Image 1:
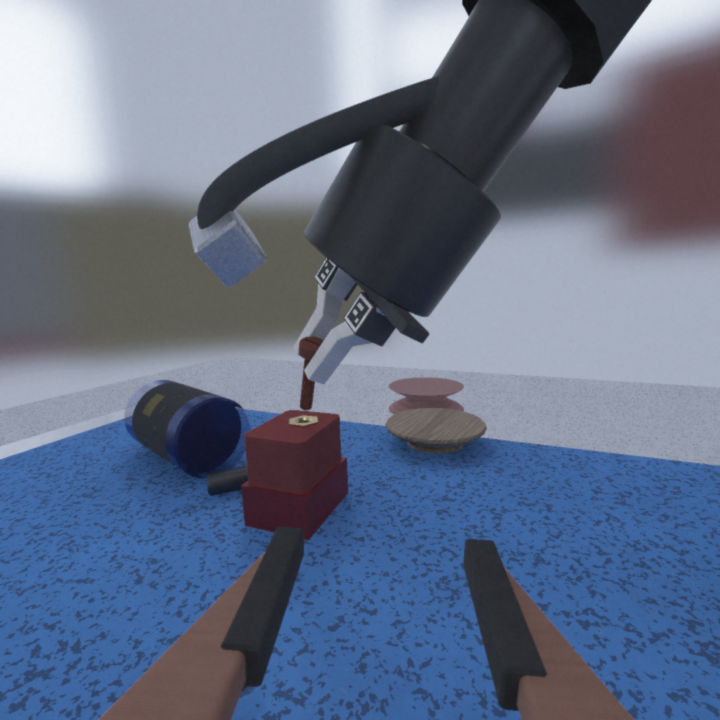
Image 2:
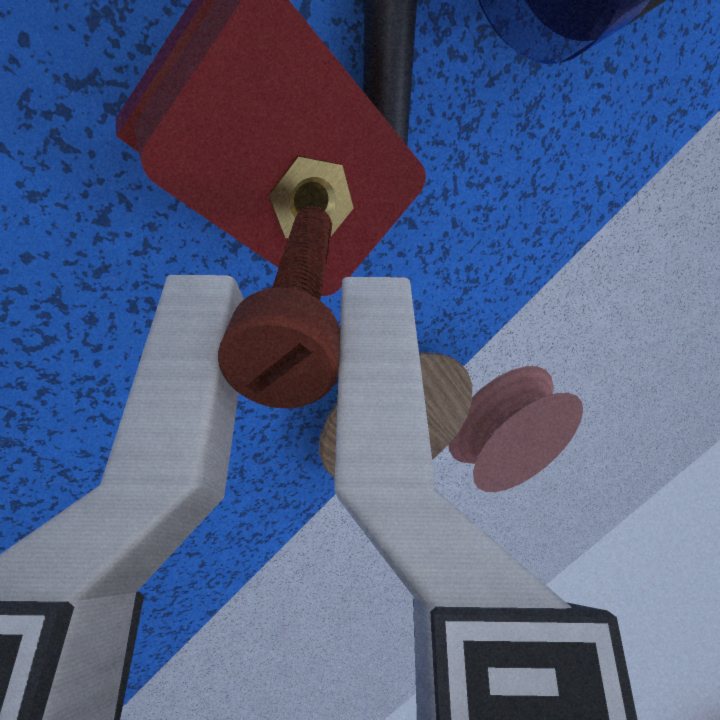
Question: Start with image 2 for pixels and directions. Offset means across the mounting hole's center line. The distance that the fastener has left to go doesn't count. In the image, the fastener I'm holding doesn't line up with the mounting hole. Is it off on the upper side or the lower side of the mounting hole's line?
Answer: lower

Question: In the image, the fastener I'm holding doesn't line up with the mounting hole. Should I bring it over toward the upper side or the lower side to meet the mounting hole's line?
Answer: upper

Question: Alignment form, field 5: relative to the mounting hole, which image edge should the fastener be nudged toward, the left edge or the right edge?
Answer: Right edge

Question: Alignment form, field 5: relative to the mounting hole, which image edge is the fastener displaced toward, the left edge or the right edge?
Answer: Left edge

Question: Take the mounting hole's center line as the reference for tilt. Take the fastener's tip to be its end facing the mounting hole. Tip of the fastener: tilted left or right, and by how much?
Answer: Right by 25°

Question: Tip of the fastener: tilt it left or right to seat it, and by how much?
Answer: Left by 25°
